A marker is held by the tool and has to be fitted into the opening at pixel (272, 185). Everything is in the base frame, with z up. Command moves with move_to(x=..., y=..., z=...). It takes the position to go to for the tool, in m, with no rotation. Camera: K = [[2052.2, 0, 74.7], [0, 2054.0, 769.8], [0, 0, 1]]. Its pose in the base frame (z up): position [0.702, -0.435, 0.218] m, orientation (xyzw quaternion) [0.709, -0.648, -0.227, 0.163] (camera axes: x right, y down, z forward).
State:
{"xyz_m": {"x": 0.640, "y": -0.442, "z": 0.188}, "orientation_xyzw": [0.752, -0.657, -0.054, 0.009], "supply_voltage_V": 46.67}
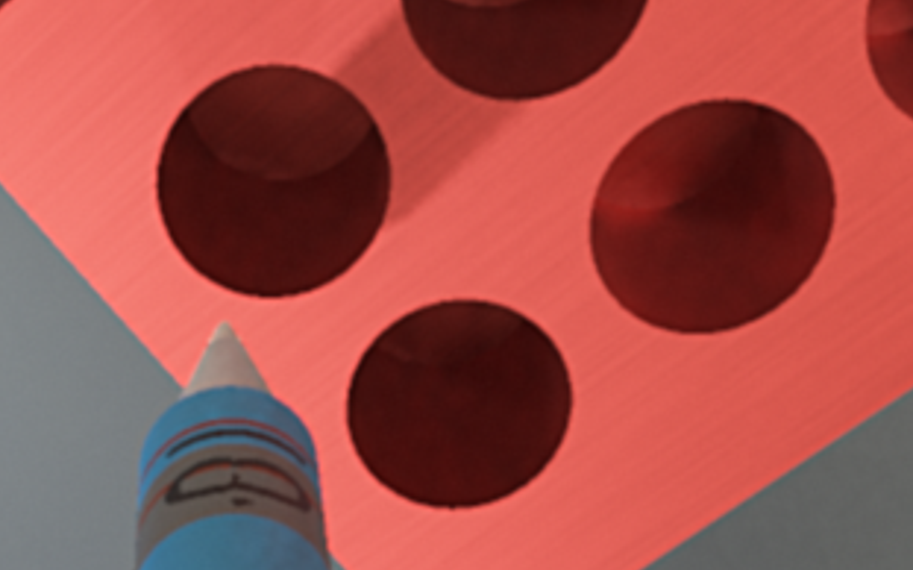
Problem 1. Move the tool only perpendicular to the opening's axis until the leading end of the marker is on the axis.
move_to(x=0.650, y=-0.445, z=0.188)

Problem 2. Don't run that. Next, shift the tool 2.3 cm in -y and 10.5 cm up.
move_to(x=0.640, y=-0.465, z=0.293)
